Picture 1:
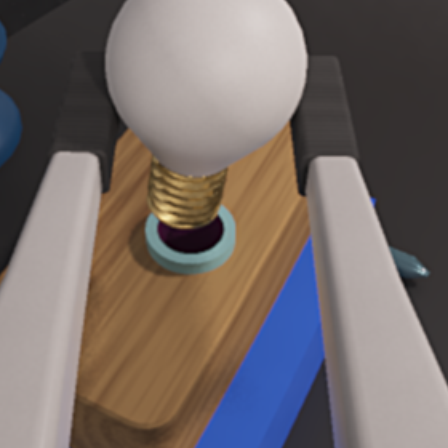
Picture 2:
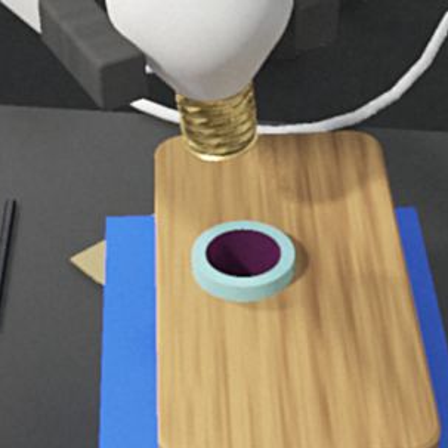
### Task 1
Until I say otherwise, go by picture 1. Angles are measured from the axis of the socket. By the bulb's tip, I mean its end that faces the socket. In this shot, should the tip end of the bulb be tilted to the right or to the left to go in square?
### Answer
It should be tilted to the right.
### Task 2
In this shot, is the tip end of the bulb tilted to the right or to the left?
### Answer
It's tilted to the left.
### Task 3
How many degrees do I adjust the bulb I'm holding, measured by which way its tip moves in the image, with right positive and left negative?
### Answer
7°
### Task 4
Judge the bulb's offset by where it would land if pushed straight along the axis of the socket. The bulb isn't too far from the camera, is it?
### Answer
No, it isn't.
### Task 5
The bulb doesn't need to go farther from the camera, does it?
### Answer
Yes, it does.
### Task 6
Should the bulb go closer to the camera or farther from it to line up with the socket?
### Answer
Farther
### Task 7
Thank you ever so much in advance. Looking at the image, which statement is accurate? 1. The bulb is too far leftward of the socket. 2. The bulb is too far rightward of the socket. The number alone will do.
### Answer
1
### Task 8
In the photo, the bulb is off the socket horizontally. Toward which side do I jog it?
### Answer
The right side
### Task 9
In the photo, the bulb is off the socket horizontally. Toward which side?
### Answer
The left side
